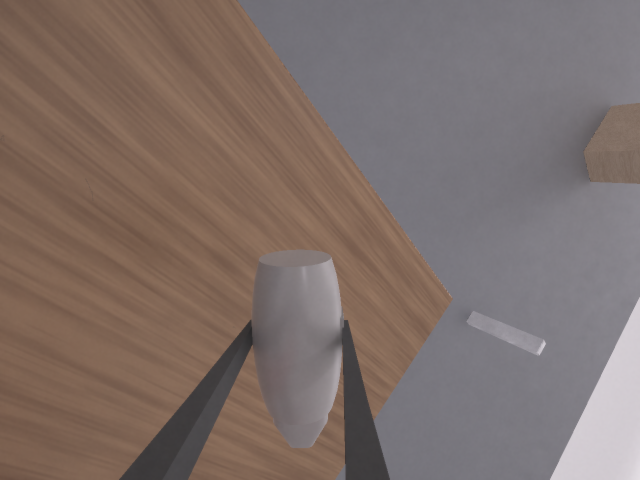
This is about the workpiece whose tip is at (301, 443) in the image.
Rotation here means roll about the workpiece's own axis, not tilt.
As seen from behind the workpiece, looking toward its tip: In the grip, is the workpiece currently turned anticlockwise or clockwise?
anticlockwise
